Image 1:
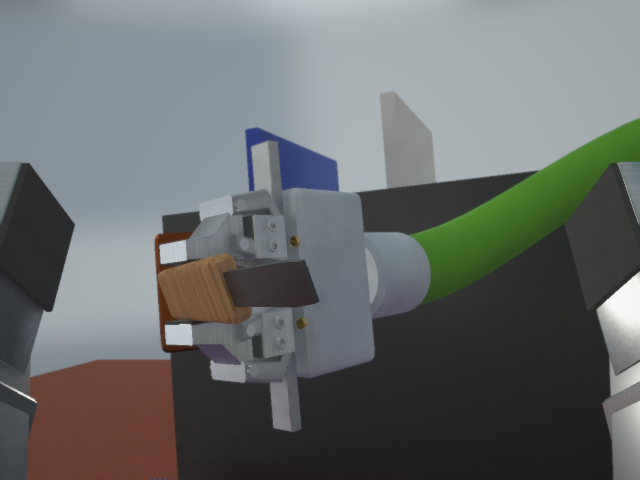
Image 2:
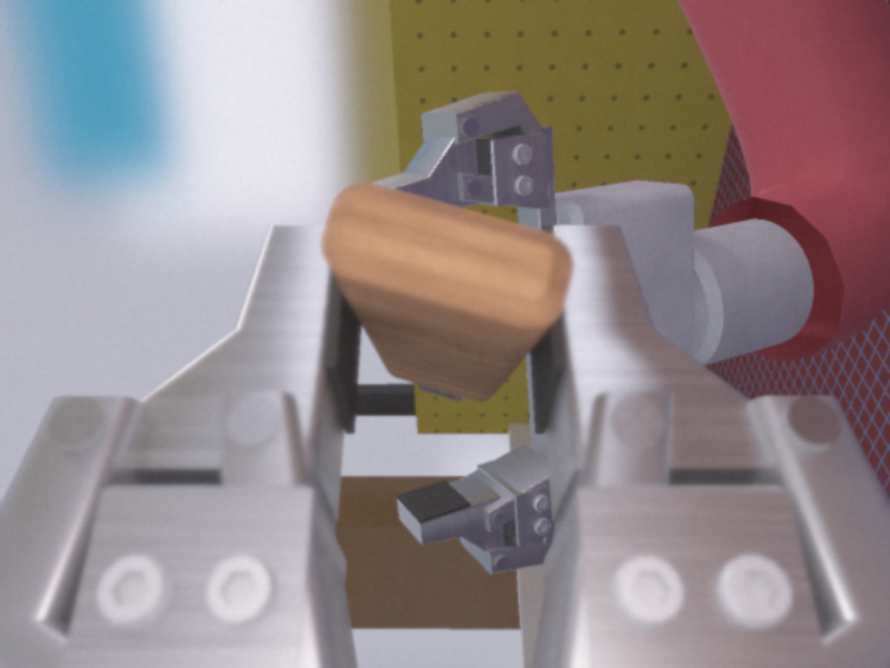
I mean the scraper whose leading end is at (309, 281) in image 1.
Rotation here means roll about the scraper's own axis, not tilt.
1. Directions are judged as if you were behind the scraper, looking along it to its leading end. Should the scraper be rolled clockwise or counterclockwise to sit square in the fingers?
counterclockwise
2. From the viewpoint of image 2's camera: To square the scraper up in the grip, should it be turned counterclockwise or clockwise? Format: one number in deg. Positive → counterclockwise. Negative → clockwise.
+16
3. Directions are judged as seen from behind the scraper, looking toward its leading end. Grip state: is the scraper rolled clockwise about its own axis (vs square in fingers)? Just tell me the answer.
yes
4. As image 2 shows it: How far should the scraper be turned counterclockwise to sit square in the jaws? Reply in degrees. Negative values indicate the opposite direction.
+16
